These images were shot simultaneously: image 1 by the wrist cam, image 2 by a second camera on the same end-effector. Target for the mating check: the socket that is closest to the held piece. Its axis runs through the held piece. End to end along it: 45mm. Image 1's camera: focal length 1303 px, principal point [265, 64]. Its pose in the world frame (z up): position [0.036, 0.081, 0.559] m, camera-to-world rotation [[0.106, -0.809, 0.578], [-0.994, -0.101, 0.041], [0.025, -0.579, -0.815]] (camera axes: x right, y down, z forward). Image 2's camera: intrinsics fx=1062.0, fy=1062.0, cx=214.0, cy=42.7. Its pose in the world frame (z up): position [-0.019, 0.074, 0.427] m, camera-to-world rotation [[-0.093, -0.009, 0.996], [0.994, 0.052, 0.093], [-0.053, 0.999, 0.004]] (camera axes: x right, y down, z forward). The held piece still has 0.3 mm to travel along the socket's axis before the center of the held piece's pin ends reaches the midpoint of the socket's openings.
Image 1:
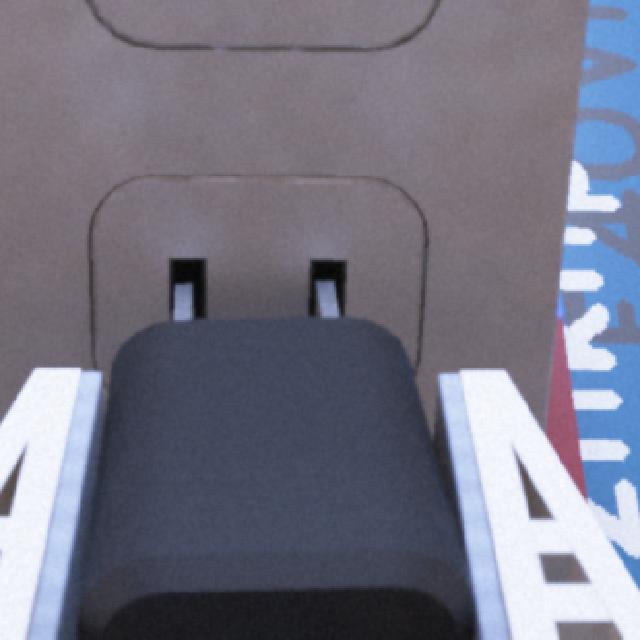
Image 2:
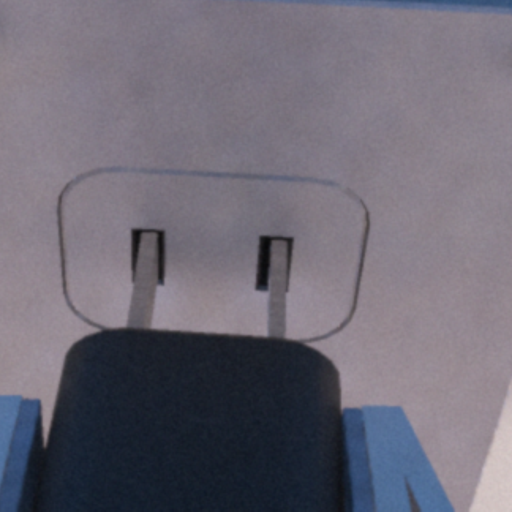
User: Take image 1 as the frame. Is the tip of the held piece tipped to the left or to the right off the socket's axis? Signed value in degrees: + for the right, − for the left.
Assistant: -1.4
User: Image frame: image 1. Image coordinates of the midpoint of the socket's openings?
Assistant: [257, 299]
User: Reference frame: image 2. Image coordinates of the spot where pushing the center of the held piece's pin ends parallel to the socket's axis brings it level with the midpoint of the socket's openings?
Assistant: [214, 253]
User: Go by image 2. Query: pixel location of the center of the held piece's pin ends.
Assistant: [214, 255]
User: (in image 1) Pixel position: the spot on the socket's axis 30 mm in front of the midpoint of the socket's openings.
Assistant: [262, 511]
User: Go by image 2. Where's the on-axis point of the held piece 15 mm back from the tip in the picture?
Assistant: [202, 383]
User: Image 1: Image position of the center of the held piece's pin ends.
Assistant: [254, 312]
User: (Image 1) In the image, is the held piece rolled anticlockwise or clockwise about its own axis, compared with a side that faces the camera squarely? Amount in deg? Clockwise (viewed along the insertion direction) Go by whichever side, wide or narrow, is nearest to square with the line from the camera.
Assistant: 3.3° clockwise
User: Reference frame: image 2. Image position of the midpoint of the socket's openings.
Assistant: [211, 261]
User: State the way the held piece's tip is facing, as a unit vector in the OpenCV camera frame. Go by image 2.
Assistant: [0.07, -0.59, 0.80]
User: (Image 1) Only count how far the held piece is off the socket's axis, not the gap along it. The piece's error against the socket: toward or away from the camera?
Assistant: Away
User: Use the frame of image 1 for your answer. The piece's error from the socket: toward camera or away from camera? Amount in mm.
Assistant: Away from camera, 1.2 mm.
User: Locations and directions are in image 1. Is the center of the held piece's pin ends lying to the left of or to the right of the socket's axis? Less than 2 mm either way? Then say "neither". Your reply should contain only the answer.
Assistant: neither
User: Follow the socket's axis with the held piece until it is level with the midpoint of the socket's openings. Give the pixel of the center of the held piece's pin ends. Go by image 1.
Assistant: [254, 310]
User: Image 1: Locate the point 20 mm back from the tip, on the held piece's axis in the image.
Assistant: [262, 442]
